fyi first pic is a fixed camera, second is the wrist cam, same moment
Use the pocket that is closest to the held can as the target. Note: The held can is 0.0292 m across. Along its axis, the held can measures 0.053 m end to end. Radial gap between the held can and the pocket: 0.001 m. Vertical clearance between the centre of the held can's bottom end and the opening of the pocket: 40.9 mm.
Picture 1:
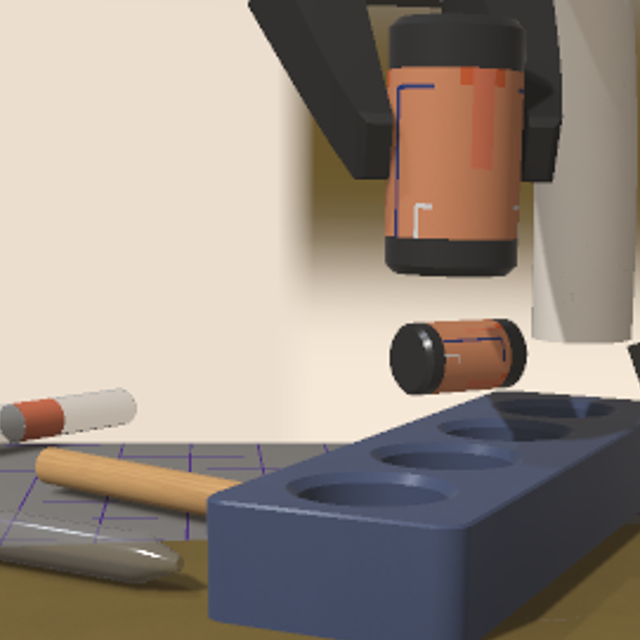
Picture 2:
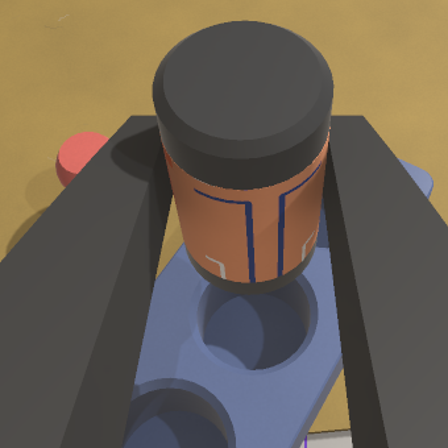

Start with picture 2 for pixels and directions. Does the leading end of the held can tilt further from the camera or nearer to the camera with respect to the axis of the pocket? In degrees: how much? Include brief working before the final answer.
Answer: Leading end at (250, 237)
50 mm back along its center line: (243, 89)
If it were straight, that would be at (243, 89)
The difference has a component of 0.2 px nearer to the camera
At about 4.68 px/mm, that's 0.2 / 4.68 = 0.0 mm
Its rear end leans asin(0.0 / 50) = 0° that way
Final answer: 0°
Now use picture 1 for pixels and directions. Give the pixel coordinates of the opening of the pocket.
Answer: (446, 455)
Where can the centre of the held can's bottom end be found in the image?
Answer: (450, 273)
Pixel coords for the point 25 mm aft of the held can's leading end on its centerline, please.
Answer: (453, 156)
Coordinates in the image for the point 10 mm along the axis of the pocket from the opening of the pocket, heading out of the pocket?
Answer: (447, 411)
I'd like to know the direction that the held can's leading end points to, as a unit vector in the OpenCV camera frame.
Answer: [-0.02, 0.97, 0.24]
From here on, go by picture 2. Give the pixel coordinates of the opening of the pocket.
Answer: (253, 311)
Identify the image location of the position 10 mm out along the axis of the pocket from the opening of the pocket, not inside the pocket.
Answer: (252, 295)
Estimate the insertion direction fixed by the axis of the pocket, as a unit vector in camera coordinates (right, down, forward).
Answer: [0.00, 0.56, 0.83]
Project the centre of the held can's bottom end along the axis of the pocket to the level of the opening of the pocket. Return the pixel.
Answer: (254, 310)
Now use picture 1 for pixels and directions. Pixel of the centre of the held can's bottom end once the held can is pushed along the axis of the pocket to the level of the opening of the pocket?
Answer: (445, 455)
